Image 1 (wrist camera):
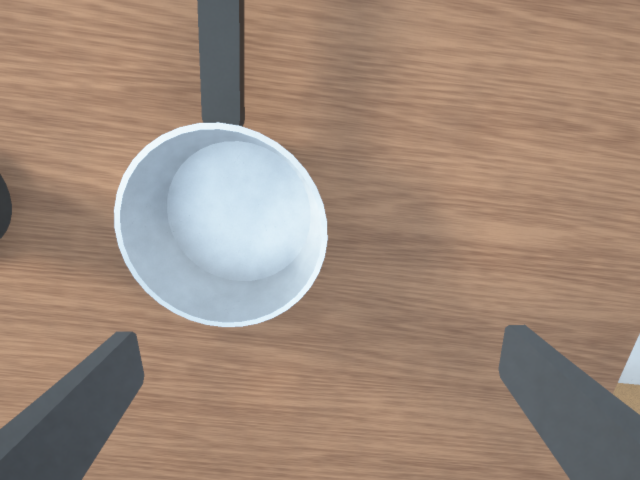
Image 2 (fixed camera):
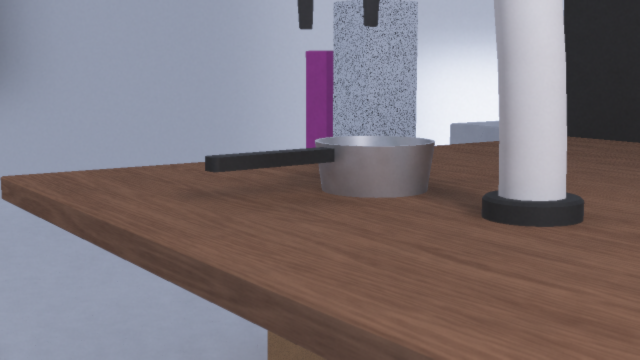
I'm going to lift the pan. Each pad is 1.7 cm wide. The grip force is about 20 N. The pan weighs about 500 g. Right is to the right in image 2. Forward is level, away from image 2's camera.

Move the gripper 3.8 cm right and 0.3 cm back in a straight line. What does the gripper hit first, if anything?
Nothing
